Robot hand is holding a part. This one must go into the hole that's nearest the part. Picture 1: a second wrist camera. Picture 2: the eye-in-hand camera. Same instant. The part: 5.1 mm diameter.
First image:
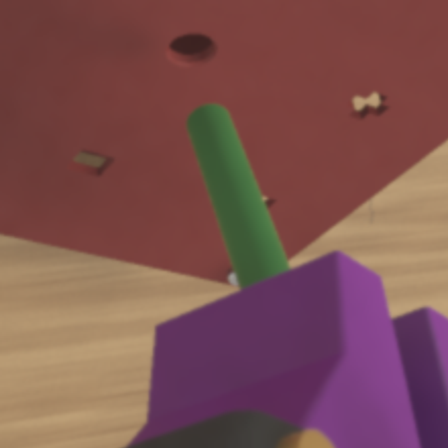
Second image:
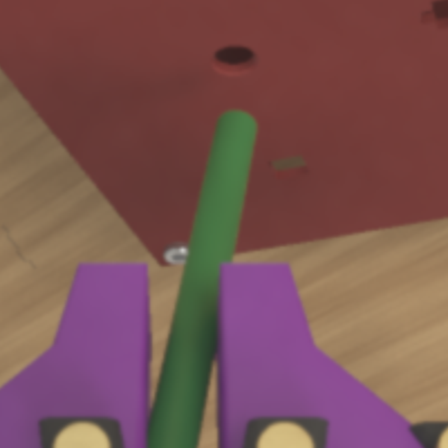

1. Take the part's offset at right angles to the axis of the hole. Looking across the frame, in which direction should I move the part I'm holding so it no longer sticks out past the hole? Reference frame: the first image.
To the left.
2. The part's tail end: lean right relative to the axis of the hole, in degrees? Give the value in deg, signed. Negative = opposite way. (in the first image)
+8
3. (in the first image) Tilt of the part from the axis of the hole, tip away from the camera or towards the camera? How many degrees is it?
away, 17°
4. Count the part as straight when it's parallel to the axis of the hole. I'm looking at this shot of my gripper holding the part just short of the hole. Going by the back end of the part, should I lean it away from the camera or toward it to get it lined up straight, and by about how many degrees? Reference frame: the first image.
Away from the camera, 17°
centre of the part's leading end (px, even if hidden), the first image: (207, 119)
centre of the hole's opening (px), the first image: (191, 50)
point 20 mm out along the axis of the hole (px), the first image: (208, 191)
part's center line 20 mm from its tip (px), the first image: (251, 240)
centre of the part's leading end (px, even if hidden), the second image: (237, 123)
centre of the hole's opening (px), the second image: (234, 61)
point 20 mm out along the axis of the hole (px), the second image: (238, 190)
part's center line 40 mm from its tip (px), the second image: (186, 370)
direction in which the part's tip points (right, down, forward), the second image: [0.16, -0.67, 0.72]
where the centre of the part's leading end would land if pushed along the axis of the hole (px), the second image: (235, 56)
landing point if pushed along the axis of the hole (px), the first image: (198, 46)
